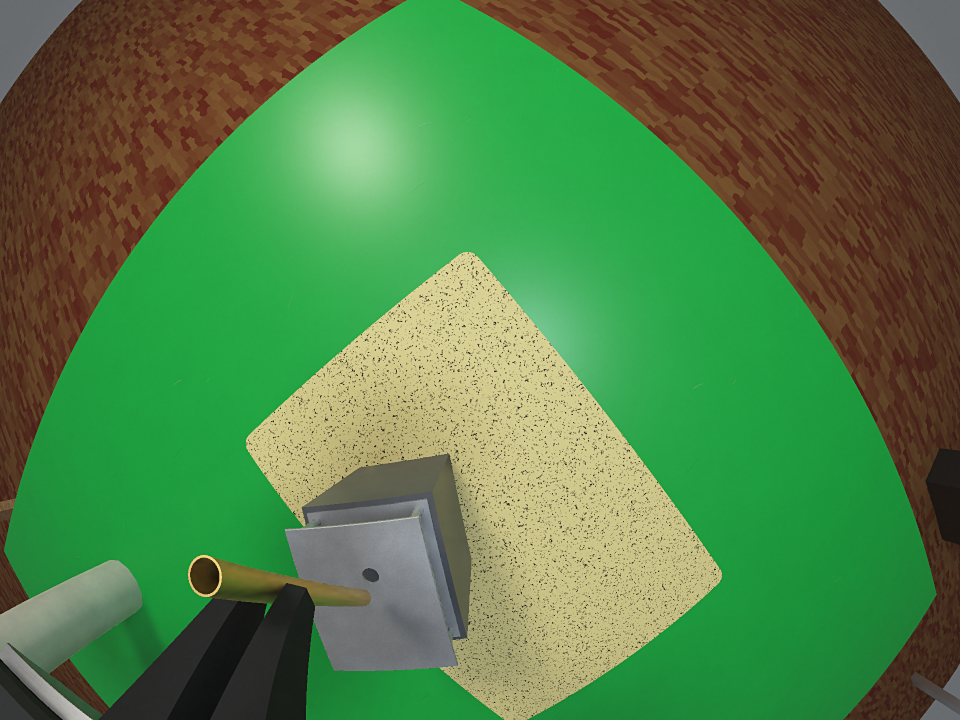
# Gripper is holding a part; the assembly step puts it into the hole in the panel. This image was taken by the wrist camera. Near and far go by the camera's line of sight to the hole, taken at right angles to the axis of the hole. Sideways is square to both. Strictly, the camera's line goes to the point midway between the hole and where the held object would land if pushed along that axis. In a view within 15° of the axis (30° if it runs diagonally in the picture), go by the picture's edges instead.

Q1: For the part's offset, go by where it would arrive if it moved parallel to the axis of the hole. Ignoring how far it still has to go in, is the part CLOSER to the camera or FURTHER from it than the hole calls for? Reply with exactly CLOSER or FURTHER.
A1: FURTHER
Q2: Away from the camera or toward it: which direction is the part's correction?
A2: Toward the camera.
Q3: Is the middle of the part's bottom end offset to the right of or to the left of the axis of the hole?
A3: right
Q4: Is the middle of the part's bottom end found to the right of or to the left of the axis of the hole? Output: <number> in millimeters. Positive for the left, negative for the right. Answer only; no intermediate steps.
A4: -1.7
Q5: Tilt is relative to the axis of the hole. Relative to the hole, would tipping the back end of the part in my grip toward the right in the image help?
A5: Yes
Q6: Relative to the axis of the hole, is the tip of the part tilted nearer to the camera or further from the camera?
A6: further
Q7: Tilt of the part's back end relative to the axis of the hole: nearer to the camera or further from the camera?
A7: nearer
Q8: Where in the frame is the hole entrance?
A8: (370, 575)
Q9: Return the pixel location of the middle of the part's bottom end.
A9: (362, 597)
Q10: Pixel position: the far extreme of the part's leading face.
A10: (357, 604)
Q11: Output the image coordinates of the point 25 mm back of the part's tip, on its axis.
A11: (346, 596)
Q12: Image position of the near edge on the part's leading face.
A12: (367, 591)
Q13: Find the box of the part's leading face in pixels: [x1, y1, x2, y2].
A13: [353, 589, 371, 606]
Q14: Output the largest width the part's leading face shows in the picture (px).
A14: 18
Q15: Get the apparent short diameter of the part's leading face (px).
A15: 17
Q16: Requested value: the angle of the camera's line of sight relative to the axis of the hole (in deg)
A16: 31
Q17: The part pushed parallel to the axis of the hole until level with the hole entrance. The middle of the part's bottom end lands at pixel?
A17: (372, 579)
